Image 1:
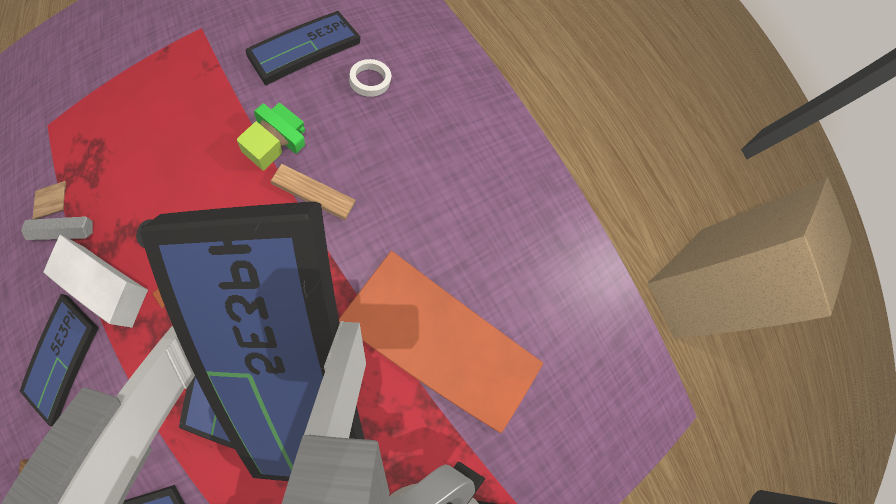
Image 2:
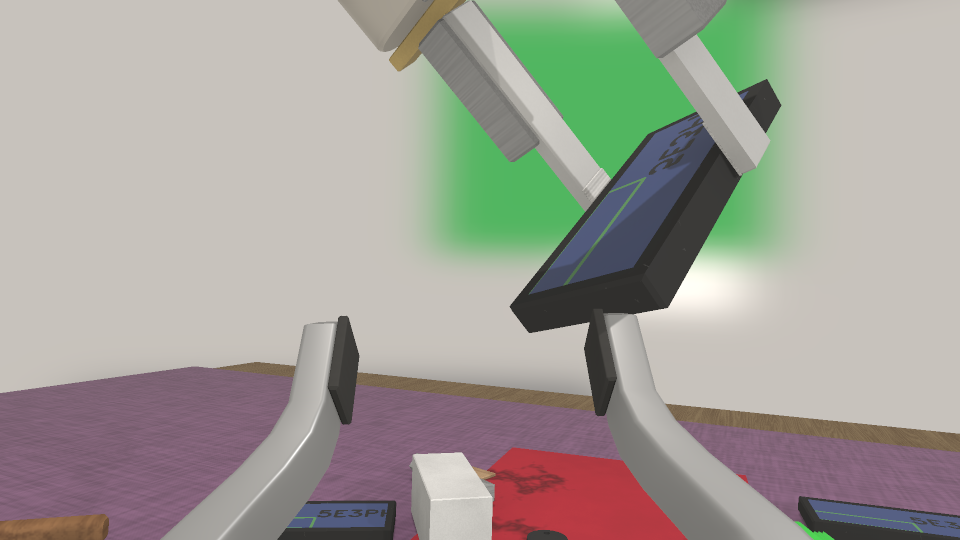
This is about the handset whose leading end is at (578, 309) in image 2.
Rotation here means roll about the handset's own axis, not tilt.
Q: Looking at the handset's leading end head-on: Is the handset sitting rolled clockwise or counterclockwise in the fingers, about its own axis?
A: clockwise

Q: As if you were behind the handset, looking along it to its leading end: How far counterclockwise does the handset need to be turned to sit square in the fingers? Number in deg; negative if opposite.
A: -5

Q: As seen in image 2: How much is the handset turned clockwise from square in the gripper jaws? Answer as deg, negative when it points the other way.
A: 5

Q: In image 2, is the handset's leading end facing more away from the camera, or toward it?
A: toward
